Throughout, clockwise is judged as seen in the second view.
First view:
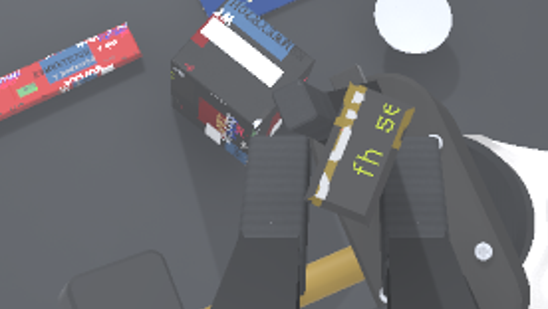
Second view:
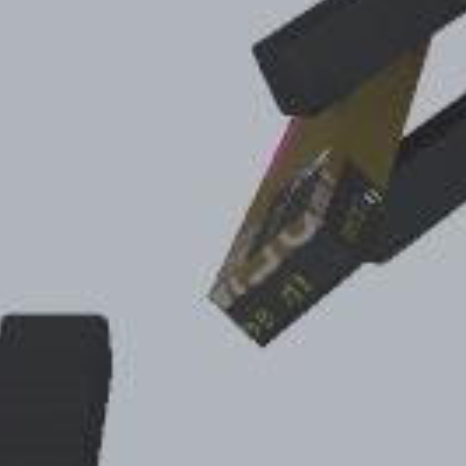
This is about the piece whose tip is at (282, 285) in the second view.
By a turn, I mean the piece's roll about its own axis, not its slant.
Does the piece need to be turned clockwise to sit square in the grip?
Yes
